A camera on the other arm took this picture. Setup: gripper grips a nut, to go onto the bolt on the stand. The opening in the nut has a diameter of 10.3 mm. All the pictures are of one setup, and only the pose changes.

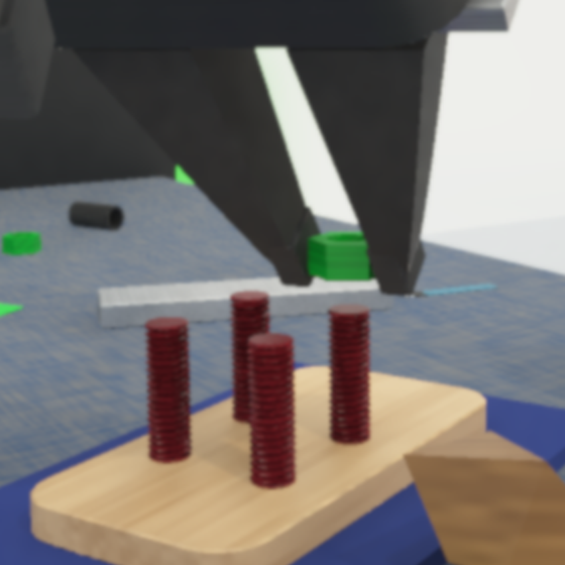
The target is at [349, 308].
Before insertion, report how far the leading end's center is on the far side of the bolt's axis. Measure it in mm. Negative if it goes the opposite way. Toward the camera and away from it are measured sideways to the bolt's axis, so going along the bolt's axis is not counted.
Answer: 0
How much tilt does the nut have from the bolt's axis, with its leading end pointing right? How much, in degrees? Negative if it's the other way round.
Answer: 0

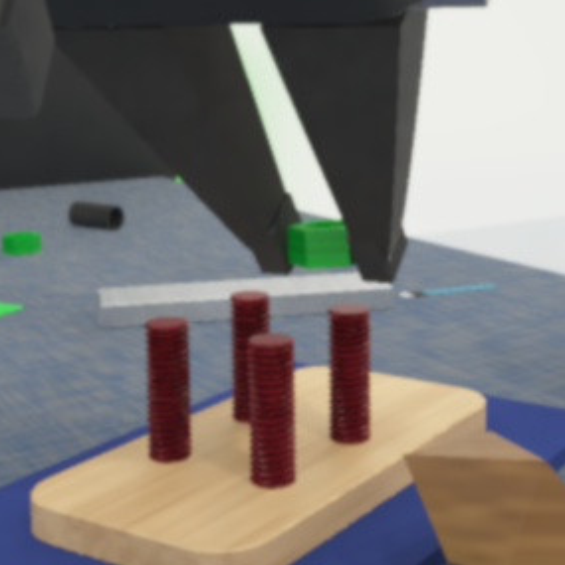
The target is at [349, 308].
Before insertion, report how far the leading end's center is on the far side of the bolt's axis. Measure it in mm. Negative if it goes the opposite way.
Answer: -6
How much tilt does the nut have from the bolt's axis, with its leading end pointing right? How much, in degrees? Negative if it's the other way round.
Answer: 3

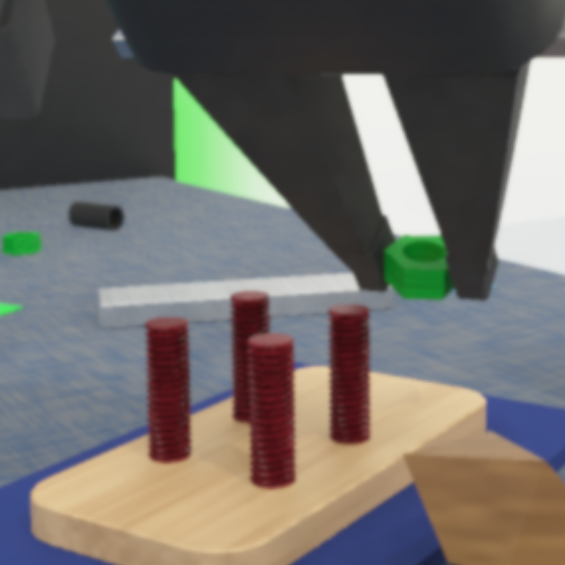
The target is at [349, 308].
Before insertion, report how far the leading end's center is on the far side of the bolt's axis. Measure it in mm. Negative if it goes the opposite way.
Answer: 14
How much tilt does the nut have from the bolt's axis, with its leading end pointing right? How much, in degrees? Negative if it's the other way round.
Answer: -2

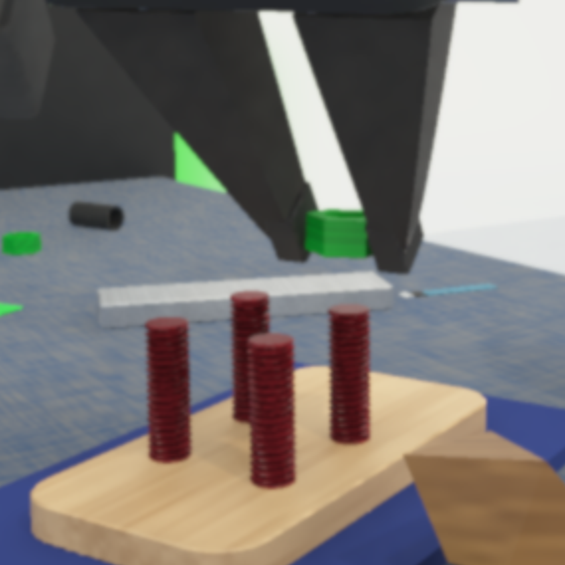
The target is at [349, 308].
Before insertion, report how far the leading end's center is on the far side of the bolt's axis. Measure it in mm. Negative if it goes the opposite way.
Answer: -2
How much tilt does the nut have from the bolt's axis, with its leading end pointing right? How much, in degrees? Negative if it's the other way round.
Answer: -2

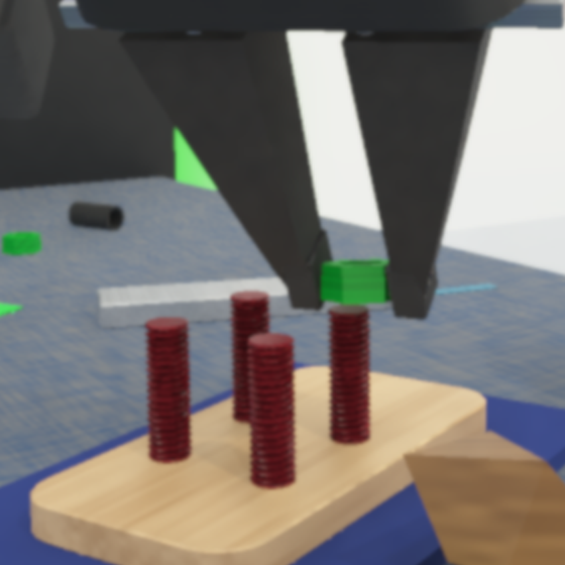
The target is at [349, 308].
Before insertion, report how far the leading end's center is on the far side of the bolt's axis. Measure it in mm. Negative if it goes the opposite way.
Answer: -1
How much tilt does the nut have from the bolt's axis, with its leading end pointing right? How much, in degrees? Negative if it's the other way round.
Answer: 1

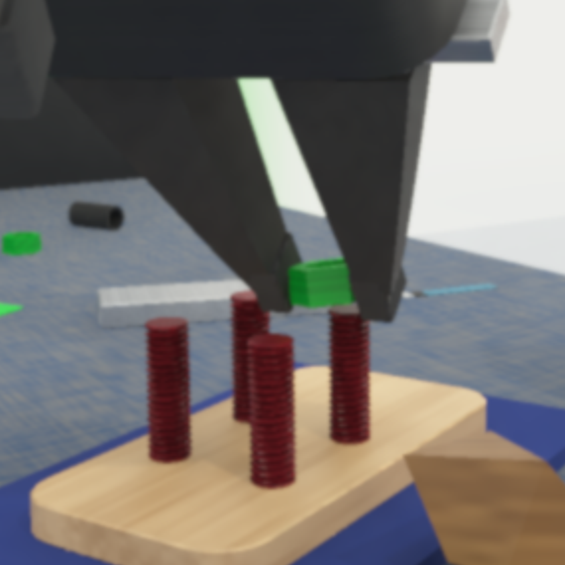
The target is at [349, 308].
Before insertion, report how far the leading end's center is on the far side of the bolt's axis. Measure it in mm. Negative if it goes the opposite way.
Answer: -2
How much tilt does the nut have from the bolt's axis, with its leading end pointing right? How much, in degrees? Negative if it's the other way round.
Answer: 6

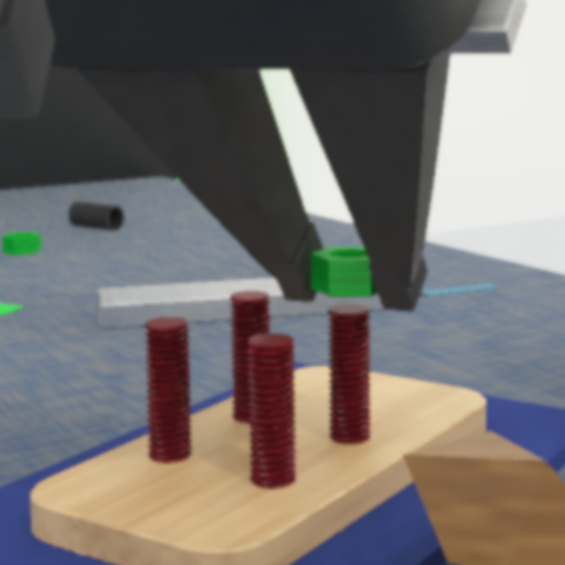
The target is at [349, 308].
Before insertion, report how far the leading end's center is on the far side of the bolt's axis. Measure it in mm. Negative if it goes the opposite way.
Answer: 1
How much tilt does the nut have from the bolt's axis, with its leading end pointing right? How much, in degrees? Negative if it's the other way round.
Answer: 0

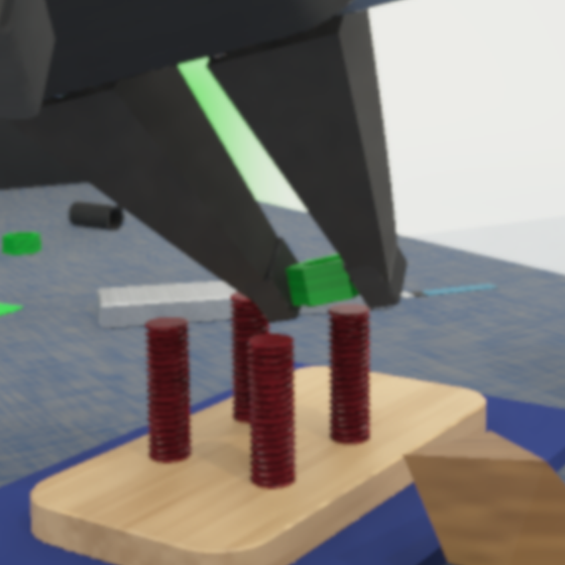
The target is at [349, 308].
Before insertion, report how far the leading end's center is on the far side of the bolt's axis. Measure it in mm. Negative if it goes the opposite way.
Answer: -9
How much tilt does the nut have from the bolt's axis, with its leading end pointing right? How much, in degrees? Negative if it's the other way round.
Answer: 12
